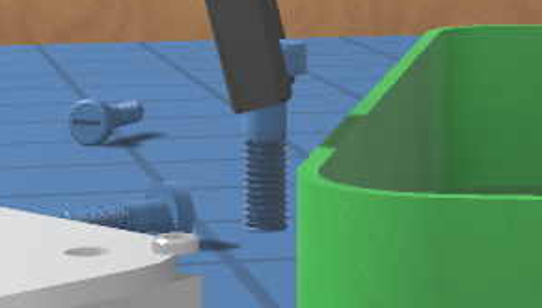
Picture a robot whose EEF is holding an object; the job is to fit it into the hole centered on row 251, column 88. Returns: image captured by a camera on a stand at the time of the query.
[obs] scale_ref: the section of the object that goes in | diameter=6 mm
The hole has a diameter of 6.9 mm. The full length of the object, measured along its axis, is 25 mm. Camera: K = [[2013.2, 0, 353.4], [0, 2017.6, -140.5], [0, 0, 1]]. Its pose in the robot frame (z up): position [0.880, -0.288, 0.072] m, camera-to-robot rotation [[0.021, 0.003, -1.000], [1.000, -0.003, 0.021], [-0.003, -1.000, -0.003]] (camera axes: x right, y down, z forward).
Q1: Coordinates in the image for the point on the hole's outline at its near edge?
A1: [87, 256]
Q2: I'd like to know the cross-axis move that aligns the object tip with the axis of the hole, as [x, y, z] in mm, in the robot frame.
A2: [-25.3, -26.2, 0.0]
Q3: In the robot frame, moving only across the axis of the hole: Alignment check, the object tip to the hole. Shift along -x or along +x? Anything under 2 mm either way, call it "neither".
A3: -x
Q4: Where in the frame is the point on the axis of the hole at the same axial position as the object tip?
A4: [88, 197]
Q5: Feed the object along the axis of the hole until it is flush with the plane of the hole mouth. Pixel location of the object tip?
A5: [265, 287]
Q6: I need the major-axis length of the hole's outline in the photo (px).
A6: 48
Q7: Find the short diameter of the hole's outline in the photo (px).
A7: 9
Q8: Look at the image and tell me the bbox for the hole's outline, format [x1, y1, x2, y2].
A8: [64, 247, 112, 256]
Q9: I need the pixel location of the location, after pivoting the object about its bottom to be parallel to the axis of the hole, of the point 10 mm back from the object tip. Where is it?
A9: [264, 153]
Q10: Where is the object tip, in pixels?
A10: [265, 228]
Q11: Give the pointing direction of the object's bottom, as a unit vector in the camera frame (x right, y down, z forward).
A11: [0.00, 1.00, 0.00]
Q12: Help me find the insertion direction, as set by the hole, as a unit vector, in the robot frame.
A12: [0.00, 0.00, -1.00]
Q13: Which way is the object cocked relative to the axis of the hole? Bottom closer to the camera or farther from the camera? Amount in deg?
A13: 0 degrees
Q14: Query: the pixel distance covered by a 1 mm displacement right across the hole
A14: 7.0
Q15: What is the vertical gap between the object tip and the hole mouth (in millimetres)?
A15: 7.8
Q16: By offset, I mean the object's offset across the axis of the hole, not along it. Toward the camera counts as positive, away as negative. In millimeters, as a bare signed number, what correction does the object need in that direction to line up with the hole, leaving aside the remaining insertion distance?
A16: -27.1
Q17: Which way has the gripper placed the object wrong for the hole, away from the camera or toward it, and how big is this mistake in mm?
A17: Toward the camera, 27.1 mm.
